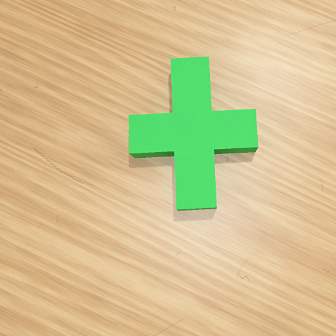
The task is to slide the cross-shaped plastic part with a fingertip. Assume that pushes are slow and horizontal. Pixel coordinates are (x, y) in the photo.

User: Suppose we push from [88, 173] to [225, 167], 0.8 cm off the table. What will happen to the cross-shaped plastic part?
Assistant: It slides, and turns counterclockwise by about 40° (seen from above).
